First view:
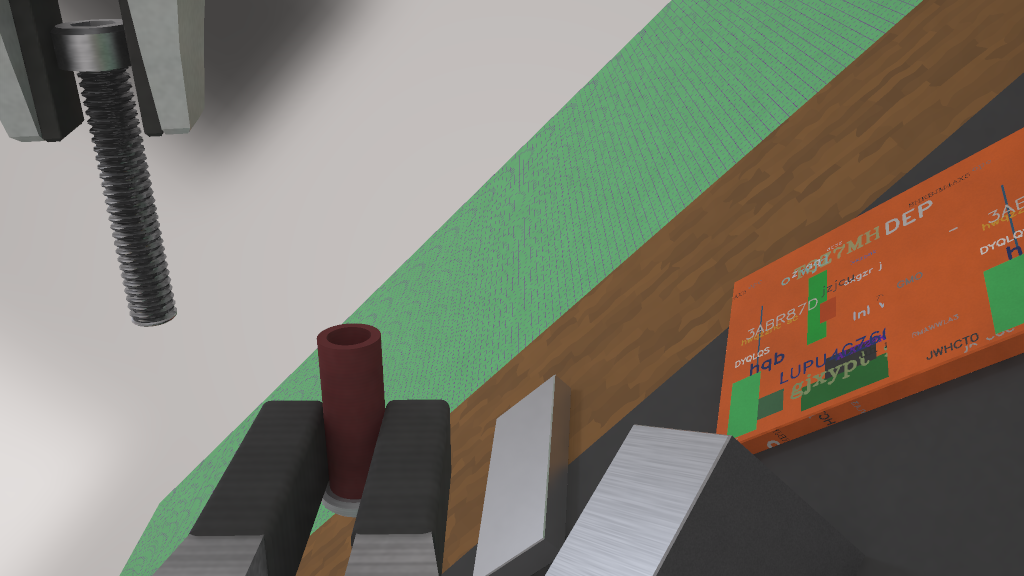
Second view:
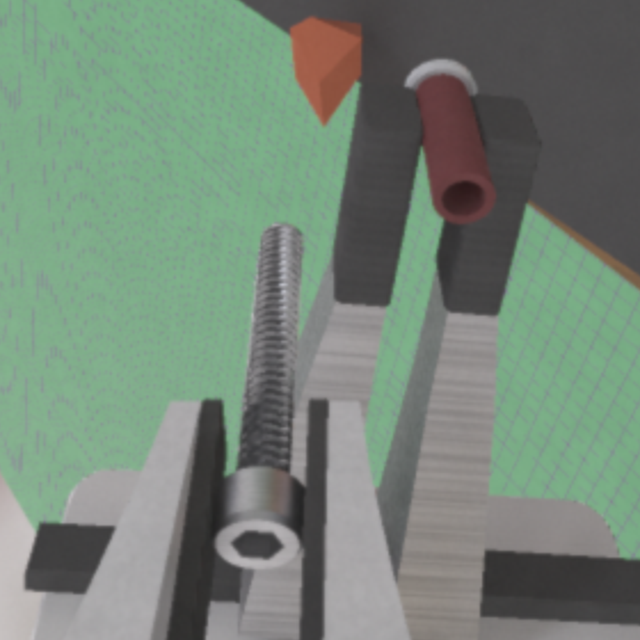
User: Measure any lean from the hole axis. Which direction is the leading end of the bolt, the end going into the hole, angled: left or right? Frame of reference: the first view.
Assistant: right
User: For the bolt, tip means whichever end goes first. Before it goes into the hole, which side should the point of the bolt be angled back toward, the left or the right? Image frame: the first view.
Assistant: It should be angled back toward the left.
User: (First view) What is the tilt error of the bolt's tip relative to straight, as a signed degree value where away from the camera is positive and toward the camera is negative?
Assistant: +2.8°
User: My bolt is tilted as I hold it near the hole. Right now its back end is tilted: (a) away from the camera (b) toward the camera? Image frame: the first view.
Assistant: b
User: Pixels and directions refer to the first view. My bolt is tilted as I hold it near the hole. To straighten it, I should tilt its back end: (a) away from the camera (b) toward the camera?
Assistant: a
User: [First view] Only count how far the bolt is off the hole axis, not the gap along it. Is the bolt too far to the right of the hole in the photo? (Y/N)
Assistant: N
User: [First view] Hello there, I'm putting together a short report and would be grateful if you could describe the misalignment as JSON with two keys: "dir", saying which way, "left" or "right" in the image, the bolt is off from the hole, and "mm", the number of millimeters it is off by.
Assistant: {"dir": "left", "mm": 25.4}
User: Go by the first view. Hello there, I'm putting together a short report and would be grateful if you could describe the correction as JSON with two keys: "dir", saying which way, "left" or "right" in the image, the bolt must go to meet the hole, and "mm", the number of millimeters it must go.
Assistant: {"dir": "right", "mm": 25.4}
